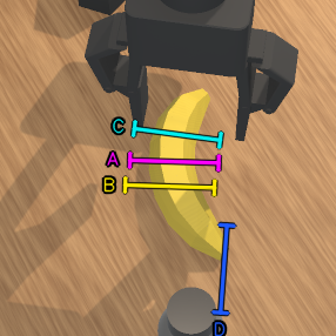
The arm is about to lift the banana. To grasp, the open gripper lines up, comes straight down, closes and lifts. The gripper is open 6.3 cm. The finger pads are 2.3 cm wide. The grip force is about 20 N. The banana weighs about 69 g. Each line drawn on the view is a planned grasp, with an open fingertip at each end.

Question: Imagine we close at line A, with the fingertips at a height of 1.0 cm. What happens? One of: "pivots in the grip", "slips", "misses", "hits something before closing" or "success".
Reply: success
